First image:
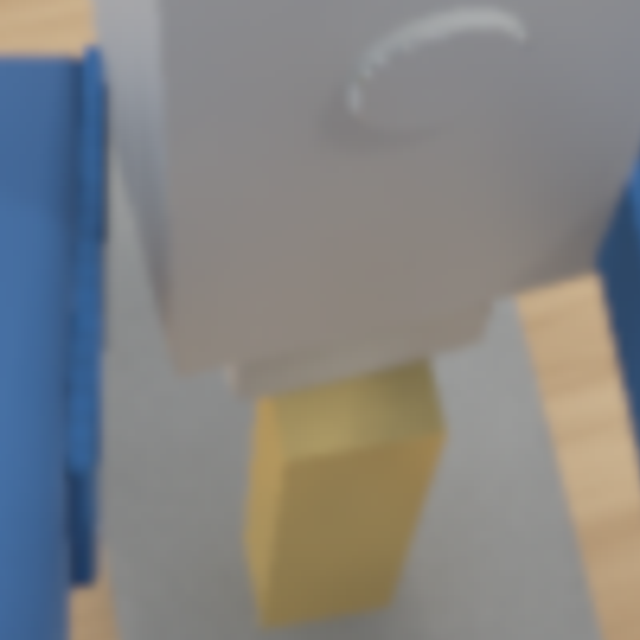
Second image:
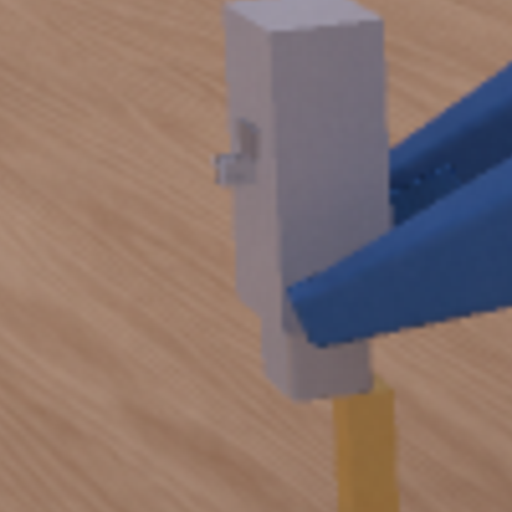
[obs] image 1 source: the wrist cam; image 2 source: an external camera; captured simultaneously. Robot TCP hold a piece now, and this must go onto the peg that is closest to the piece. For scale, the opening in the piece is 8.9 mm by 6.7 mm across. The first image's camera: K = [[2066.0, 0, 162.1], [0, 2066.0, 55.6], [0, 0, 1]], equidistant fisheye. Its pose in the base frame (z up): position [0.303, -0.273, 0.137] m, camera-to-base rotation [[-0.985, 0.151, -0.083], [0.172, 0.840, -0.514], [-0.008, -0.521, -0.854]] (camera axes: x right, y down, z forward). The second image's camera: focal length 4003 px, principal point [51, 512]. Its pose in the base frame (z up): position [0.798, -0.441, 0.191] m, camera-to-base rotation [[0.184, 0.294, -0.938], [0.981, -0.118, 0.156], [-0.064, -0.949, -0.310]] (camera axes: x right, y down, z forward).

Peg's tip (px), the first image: [354, 389]
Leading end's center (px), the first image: [333, 278]
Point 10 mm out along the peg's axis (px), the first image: [369, 311]
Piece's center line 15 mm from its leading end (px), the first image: [348, 143]
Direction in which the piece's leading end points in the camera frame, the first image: [0.02, 0.52, 0.85]
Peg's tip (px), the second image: [362, 383]
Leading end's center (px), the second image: [317, 384]
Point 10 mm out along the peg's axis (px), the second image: [359, 313]
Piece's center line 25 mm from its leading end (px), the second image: [310, 207]
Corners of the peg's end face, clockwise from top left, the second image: [332, 378], [377, 372], [394, 389], [347, 394]
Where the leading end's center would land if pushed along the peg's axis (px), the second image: [317, 388]
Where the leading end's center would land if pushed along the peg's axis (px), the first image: [332, 283]
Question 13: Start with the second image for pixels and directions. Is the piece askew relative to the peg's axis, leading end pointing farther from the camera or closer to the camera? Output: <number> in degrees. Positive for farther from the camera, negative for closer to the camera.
1
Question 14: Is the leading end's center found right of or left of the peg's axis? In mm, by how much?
6.1 mm left
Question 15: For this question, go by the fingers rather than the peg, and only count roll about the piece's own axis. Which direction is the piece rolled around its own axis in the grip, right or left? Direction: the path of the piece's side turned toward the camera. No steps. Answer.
Right
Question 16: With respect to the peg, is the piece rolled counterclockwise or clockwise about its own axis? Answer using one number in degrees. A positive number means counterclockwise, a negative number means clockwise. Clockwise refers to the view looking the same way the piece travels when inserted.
4
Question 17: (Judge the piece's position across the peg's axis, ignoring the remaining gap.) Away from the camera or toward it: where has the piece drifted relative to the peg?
Toward it
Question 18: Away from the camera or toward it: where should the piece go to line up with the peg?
Away from it
